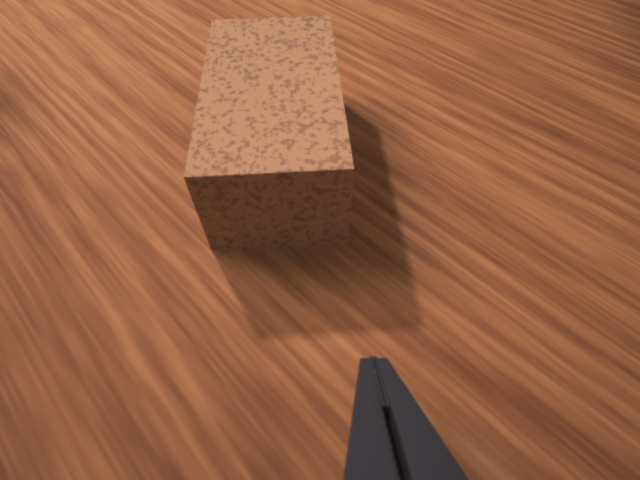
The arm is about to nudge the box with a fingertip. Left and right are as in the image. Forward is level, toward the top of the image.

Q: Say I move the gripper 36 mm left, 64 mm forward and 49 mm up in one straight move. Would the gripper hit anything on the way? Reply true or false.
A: false
